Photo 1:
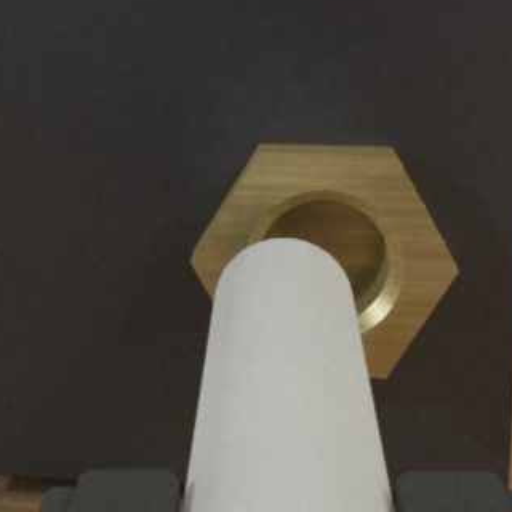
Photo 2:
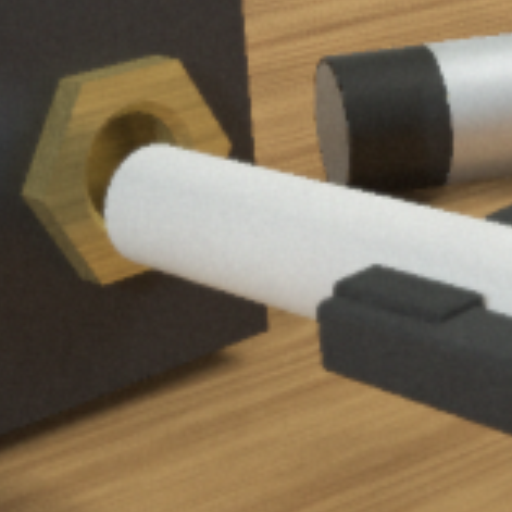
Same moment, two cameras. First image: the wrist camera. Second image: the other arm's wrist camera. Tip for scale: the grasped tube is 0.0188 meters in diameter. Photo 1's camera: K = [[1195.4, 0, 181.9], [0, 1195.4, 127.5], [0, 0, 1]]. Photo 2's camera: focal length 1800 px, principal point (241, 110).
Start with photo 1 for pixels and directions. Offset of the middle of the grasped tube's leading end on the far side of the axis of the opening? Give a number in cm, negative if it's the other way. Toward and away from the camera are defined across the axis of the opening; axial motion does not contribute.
0.16

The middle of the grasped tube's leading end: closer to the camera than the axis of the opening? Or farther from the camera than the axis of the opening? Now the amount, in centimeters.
farther, 0.16 cm

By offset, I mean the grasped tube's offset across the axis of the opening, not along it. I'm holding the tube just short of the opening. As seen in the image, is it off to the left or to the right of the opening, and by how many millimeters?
To the left, 5.9 mm

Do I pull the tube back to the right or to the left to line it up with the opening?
right
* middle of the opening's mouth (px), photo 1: (323, 267)
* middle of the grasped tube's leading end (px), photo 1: (283, 304)
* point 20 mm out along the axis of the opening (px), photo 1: (329, 315)
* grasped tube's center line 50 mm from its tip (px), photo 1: (287, 482)
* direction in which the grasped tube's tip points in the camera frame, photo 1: [0.08, -0.19, 0.98]
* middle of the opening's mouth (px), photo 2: (140, 171)
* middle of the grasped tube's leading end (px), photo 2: (153, 204)
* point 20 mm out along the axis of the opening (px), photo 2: (220, 192)
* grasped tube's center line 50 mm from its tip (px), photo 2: (382, 268)
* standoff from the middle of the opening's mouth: 1.04 cm
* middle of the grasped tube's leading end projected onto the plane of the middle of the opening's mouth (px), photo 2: (113, 193)
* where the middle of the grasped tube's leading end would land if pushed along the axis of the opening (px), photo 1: (283, 280)
